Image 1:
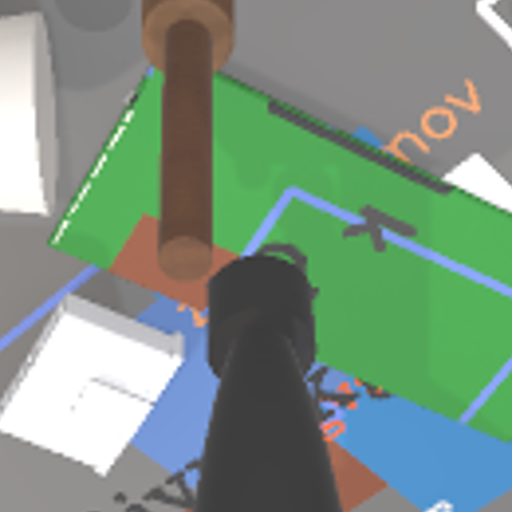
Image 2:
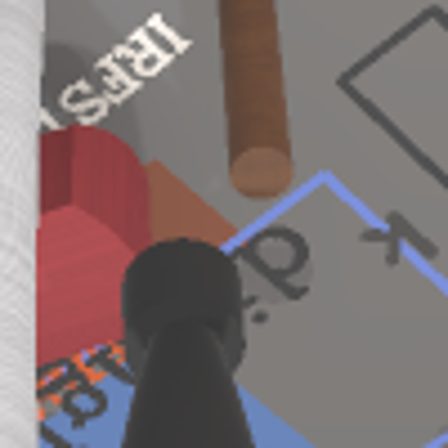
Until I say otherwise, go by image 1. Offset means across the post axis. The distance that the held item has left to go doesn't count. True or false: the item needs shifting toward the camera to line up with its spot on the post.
False

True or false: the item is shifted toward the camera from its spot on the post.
True

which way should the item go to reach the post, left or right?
left

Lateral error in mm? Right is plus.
7.4 mm
